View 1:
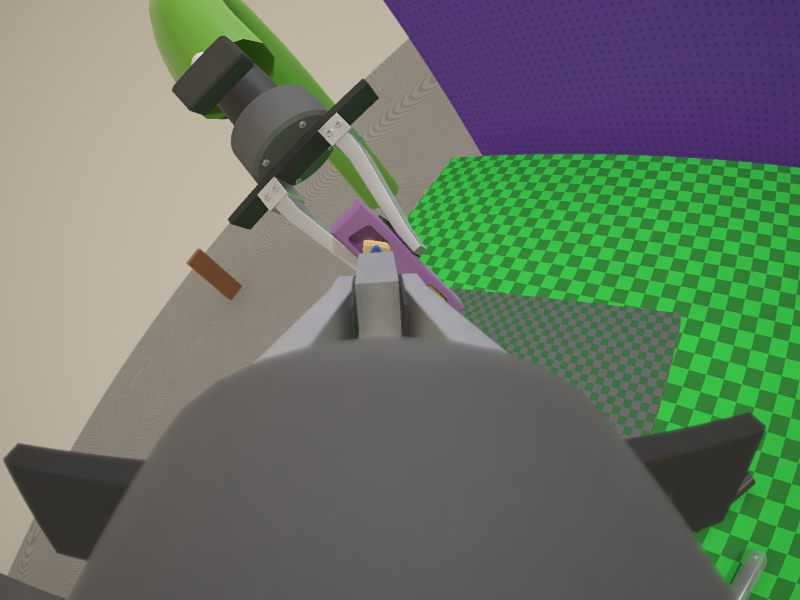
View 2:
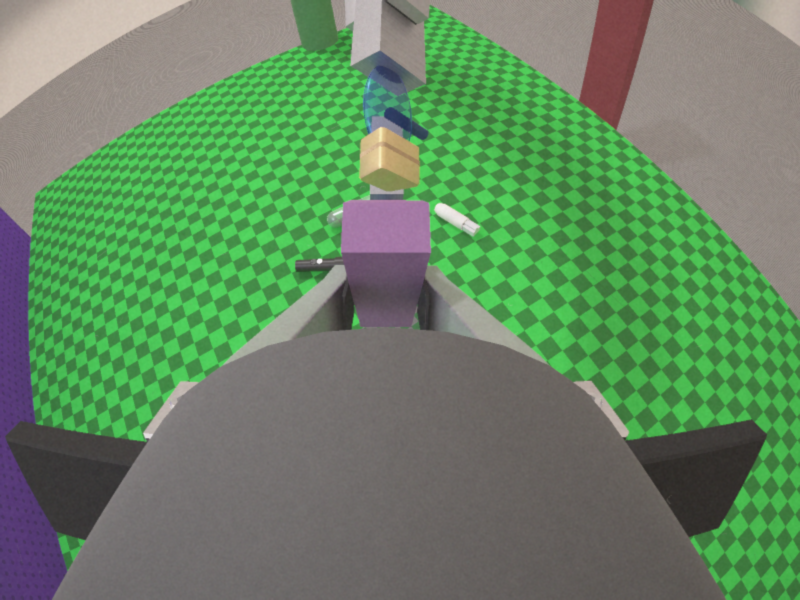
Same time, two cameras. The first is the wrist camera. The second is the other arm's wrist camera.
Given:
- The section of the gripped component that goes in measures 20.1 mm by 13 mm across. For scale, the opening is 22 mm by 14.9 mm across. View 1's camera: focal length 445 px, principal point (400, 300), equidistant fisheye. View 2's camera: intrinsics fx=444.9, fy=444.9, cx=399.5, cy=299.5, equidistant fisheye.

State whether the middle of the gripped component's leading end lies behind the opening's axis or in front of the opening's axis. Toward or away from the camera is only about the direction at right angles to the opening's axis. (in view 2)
behind
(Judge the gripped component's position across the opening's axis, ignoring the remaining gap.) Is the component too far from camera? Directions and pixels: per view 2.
Yes
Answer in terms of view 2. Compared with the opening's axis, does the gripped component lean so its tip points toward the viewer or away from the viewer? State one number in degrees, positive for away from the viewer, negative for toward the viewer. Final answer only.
8
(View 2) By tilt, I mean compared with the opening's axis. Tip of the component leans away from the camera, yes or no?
Yes
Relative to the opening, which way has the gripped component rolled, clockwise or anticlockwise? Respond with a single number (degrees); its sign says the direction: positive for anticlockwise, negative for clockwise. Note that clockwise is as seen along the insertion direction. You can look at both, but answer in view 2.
-41
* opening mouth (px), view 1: (370, 243)
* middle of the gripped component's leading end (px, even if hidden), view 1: (377, 257)
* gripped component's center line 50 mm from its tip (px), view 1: (378, 287)
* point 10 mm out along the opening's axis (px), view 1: (372, 248)
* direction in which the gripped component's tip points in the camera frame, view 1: [-0.06, -0.33, 0.94]
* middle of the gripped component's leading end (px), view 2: (387, 181)
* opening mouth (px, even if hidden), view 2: (386, 228)
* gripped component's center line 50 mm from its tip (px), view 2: (389, 63)
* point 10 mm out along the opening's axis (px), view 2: (386, 199)
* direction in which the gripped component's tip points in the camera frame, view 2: [0.00, 0.99, -0.14]
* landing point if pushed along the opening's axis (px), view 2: (387, 231)
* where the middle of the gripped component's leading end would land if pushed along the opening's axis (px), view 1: (373, 247)
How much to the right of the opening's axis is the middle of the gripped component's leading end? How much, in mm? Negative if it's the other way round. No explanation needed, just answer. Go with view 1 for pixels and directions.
1.1
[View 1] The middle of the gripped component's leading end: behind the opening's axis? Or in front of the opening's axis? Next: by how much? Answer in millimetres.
behind, 2.7 mm
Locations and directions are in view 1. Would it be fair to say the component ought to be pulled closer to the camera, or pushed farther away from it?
pulled
